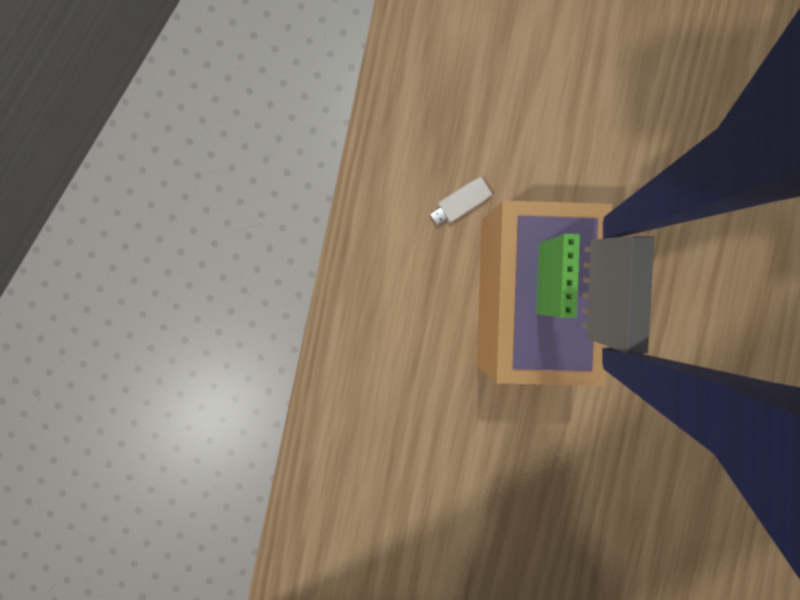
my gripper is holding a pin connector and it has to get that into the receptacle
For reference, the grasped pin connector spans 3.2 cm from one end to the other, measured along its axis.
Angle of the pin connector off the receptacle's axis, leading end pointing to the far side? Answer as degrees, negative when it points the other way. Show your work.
If it were straight, the pin connector would be seen about 22° from end-on
It's seen about 26° from end-on
Its back end leans 26 - 22 = 4° to the far side, so its leading end points to the near side
=> -4

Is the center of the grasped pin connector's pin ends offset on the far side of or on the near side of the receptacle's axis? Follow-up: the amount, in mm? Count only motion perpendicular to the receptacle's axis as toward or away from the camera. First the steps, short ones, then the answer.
Leading end at (585,287), receptacle at (570,275)
Gap along the axis ≈ 17.6 mm
Pushed straight in, it lands at (566,288)
Its miss has a component of 4.8 px to the near side
Scale that way ≈ 2.66 px/mm
Offset = 4.8 / 2.66 = 1.8 mm
=> 1.8 mm to the near side

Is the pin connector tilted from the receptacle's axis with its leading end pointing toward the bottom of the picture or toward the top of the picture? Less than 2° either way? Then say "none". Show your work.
Leading end at (585,287)
30 mm back along its center line: (636,295)
If it were straight, that would be at (630,286)
The difference has a component of 9.4 px toward the bottom of the picture
At about 3.68 px/mm, that's 9.4 / 3.68 = 2.6 mm
Its back end leans asin(2.6 / 30) = 5° that way, so its leading end points toward the top of the picture
=> Up

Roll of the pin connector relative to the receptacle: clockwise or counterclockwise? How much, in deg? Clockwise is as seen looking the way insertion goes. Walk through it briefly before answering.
Across its leading end, its midline runs from (583,327) to (586,247)
Matched to the receptacle, that would run from (582,327) to (588,247)
So it's rolled about 2° counterclockwise
=> 2° counterclockwise
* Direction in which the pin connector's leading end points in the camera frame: [-0.07, -0.10, 0.99]
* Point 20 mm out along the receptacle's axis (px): (592,273)
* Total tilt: 6°
